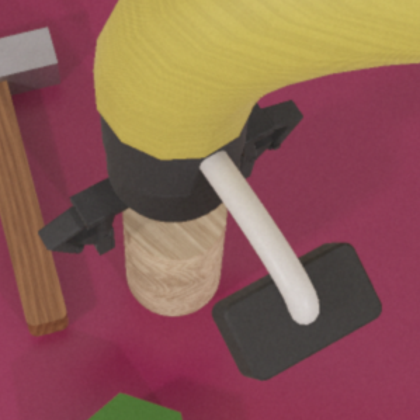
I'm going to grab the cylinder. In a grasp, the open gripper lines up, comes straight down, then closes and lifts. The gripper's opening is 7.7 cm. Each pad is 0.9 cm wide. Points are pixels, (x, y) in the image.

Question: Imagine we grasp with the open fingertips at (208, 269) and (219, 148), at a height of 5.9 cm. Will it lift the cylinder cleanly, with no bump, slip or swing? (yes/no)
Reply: no
